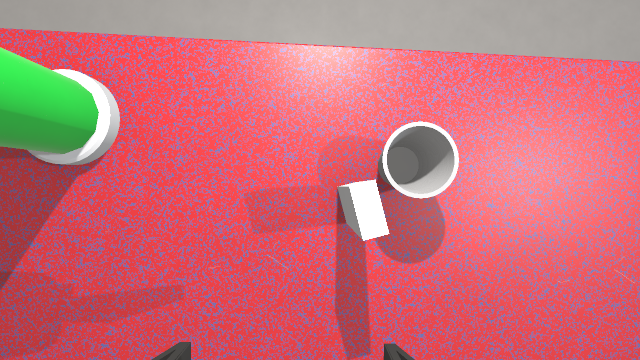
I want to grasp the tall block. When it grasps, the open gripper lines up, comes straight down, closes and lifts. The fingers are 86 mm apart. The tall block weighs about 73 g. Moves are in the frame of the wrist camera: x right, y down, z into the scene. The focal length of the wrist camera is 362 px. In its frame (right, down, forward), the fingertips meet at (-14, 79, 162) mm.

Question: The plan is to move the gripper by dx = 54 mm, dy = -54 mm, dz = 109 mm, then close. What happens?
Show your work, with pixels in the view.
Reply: Open fingertips: (314, 212) and (429, 214)
Their height above the table: 91 mm
Way in: clear.
The fingers overlap it by 28 mm from their tips.
Width at the pads: 22 mm
Once gripped, the pads press on it head-on.
Weight: about 73 g
Center of mass: (358, 205), 4 mm horizontally from the middle of where it's gripped
The pads can hold that.
Answer: It's held firmly, and lifts cleanly.

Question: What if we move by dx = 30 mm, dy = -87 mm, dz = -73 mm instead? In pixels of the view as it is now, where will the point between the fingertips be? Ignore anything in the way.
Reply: (383, 148)

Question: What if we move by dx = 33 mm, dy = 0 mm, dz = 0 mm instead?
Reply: (361, 356)

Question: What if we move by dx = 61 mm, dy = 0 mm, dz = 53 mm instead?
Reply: (399, 312)

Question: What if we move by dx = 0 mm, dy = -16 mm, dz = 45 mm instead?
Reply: (294, 289)
